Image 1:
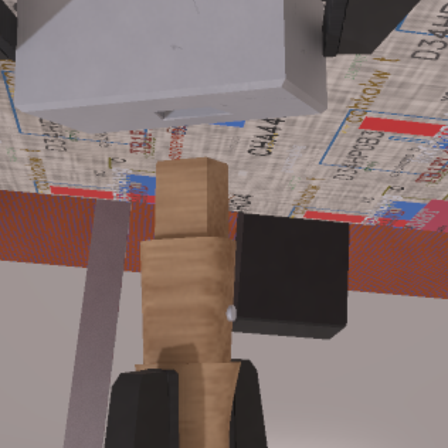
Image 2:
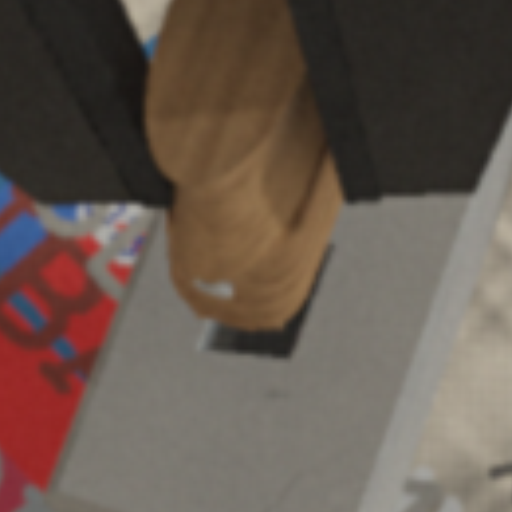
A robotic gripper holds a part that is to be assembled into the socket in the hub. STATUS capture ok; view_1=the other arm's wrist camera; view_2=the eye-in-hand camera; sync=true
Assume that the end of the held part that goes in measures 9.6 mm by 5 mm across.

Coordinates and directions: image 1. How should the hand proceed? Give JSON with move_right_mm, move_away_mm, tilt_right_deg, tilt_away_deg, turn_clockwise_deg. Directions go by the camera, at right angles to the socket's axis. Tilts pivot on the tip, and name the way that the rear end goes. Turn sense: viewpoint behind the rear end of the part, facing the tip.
{"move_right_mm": 0.2, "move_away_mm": 0.1, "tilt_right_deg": 1, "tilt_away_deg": 4, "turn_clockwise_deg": 0}
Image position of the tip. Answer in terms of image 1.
x=188, y=162
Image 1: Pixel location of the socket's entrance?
x=189, y=113
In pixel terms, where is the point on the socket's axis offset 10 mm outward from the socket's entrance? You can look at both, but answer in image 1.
x=190, y=186
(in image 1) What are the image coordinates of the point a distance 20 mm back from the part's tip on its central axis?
x=187, y=313
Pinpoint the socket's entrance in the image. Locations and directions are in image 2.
x=269, y=288
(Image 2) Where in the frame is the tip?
x=263, y=260
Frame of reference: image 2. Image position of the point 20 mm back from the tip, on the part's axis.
x=254, y=180
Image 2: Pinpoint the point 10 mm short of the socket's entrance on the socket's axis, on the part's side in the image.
x=255, y=248
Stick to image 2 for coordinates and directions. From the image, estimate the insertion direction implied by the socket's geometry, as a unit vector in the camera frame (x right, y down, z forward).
[-0.03, 0.22, 0.97]
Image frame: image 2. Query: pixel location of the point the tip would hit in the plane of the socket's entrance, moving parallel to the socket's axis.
x=271, y=286
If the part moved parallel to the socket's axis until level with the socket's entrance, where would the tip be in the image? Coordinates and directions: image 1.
x=188, y=113
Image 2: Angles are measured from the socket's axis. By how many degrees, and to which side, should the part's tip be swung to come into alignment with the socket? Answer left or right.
3.4 degrees, right
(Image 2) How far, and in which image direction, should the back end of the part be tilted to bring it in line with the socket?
3.4° to the left
